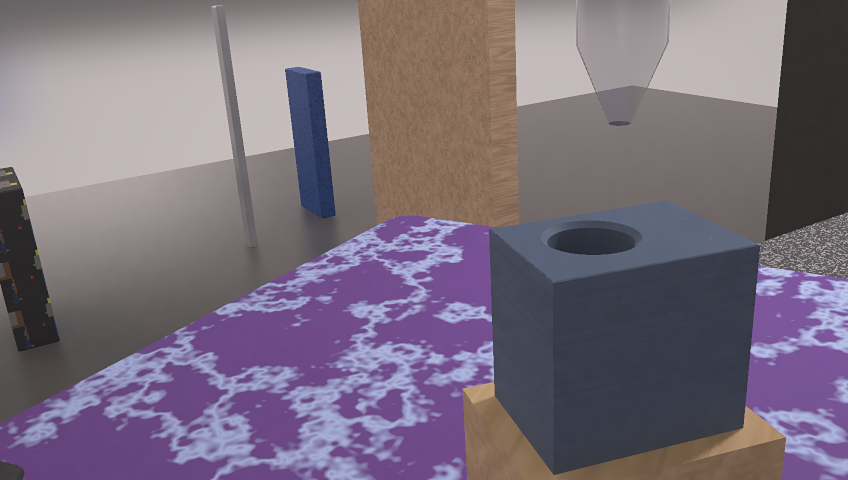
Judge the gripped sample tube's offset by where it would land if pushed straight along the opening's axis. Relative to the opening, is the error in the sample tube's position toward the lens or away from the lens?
Toward the lens
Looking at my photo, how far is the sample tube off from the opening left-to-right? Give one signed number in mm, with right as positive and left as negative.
+7.3 mm
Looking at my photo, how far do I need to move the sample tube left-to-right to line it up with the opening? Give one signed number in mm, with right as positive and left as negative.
-7.3 mm
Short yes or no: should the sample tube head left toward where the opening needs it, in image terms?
Yes
